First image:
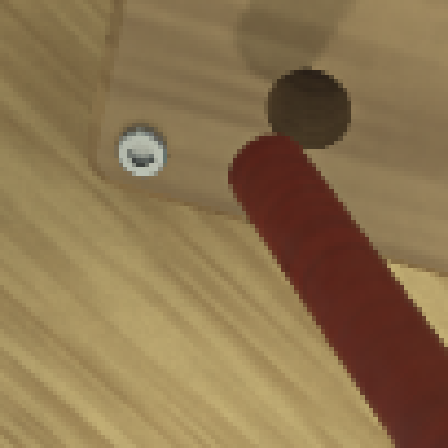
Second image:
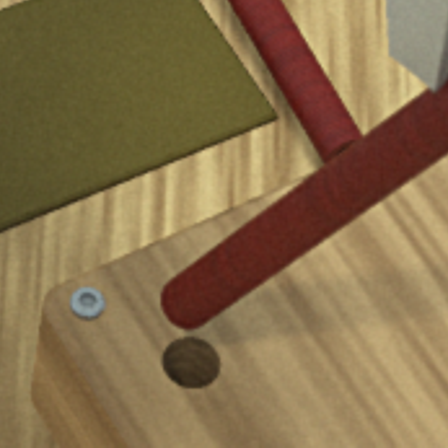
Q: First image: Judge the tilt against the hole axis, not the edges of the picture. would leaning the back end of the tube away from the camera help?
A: yes
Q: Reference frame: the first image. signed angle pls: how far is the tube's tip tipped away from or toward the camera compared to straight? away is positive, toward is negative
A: +6°
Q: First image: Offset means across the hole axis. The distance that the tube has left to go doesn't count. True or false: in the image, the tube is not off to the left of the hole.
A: False
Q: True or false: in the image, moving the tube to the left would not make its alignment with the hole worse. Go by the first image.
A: False
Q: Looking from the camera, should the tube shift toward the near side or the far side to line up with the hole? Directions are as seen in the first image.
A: Near side
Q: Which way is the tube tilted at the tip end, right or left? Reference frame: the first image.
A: Left
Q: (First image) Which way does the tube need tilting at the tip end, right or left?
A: Right
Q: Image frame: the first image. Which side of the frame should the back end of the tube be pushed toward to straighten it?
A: Left
